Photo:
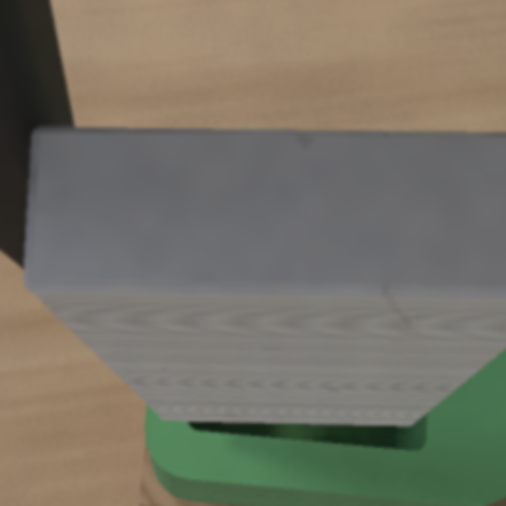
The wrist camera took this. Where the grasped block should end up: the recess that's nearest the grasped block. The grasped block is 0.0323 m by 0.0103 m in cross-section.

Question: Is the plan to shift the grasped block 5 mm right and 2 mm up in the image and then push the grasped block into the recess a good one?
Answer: No. Swing the grasped block's top 4.3° right and 4.6° up in the image, pivoting on its leading end. Roll it 3.5° clockwise, as seen from its top. Then make that move, and slide it straight in.
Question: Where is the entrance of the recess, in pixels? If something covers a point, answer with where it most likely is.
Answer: (309, 398)
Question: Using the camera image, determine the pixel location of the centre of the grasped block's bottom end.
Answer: (287, 383)
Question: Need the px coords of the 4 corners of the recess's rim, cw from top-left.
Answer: (194, 345), (429, 367), (426, 452), (186, 430)
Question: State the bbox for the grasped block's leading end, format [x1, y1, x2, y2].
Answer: [165, 346, 408, 421]
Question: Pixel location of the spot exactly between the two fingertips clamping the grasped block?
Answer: (287, 303)
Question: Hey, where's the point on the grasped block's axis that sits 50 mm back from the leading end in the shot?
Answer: (291, 303)
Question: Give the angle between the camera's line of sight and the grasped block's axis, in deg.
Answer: 7.7°
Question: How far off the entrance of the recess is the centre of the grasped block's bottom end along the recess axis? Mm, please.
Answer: Unclear from nearly end-on: roughly 12 to 28 mm. A side view would help.
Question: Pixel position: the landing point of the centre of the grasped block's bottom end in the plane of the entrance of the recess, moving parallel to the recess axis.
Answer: (277, 409)
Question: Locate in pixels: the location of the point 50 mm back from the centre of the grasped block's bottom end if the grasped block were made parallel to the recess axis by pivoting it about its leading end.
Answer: (335, 257)
